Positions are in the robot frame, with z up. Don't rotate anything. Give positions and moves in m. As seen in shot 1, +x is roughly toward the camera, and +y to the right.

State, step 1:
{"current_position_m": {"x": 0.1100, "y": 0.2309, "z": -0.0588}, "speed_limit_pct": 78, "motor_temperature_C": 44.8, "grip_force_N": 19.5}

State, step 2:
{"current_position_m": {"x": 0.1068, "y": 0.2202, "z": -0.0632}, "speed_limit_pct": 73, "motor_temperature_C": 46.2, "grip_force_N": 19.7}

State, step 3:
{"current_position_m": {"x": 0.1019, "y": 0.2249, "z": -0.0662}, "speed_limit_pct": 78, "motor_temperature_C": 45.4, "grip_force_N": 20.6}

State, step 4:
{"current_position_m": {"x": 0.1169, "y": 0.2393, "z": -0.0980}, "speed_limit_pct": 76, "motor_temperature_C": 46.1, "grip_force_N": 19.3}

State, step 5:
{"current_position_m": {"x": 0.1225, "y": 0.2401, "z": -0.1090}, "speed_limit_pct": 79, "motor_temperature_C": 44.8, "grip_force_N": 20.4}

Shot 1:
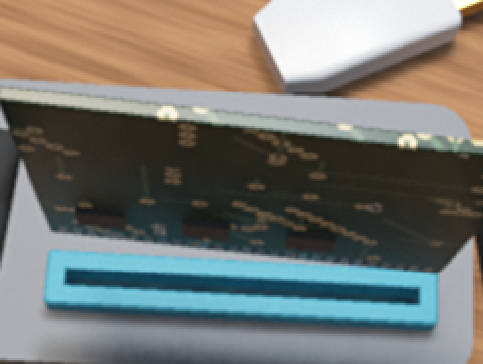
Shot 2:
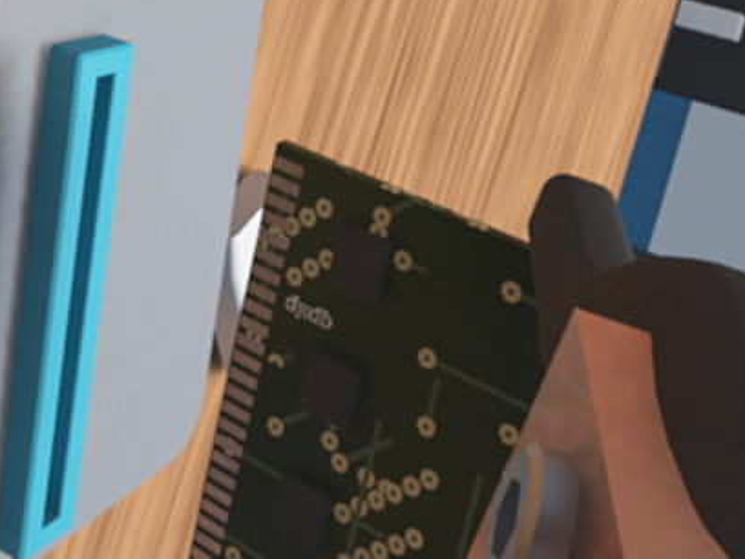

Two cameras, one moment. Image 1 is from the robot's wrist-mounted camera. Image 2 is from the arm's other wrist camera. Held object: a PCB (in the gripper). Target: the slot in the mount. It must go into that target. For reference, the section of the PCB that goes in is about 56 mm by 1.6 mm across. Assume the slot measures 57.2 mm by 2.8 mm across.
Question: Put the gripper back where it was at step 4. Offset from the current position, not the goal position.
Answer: {"x": -0.0056, "y": -0.0008, "z": 0.0110}
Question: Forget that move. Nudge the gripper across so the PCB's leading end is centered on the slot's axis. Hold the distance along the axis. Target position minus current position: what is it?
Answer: {"x": -0.0003, "y": 0.0000, "z": 0.0000}
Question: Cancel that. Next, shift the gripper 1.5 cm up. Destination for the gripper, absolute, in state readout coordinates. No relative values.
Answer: {"x": 0.1225, "y": 0.2401, "z": -0.0940}
